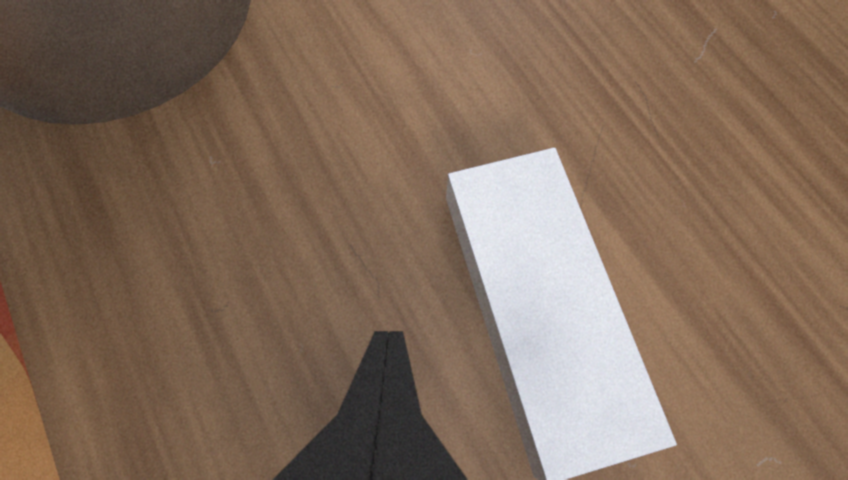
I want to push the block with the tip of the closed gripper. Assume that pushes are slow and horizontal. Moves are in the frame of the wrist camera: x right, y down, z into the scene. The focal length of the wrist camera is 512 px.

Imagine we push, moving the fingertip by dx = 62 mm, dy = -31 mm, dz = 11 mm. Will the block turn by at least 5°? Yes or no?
Yes

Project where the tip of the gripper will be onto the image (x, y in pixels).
(588, 239)

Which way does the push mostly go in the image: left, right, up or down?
right

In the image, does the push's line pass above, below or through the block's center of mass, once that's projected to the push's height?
Above it

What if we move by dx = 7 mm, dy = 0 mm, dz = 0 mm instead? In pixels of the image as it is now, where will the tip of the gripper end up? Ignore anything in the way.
(414, 346)

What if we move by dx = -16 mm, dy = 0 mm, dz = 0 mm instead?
(333, 346)

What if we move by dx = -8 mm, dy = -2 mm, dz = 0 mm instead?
(364, 339)
